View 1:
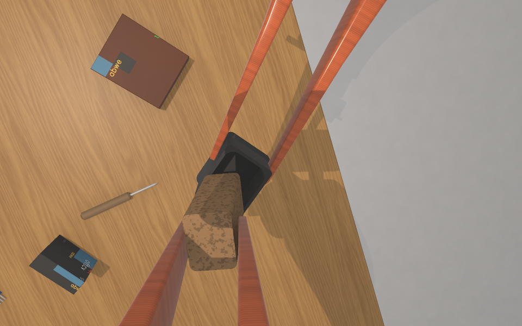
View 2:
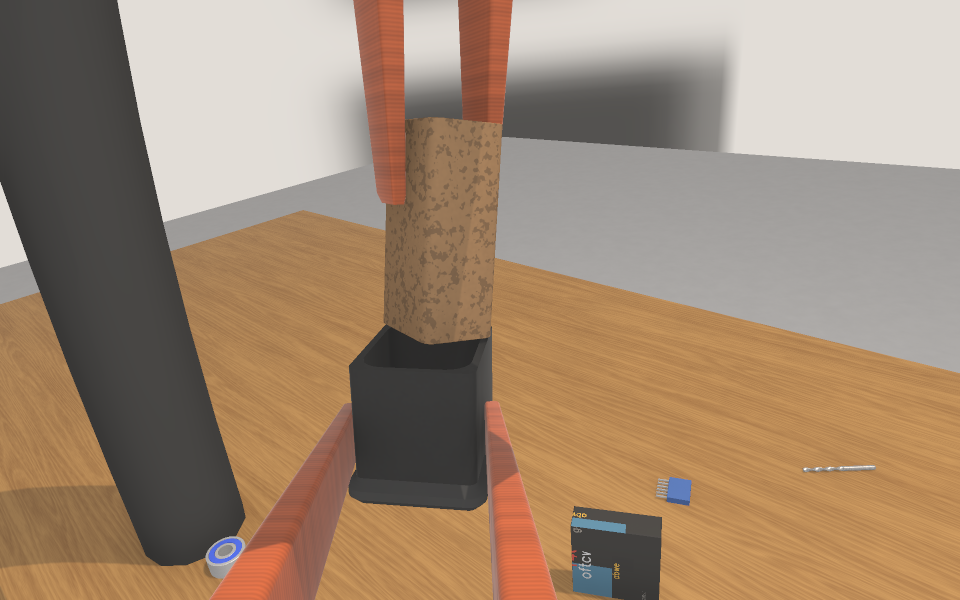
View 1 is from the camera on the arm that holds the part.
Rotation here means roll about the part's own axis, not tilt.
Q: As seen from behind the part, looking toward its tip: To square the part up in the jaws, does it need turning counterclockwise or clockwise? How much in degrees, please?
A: clockwise, 5.2 deg
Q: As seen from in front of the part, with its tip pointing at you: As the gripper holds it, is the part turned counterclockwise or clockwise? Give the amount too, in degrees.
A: clockwise, 5.2 deg
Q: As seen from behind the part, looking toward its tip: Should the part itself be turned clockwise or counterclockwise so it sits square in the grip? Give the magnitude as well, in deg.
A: clockwise, 5.2 deg
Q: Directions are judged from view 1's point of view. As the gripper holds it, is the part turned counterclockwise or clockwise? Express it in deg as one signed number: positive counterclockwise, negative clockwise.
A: +5.2
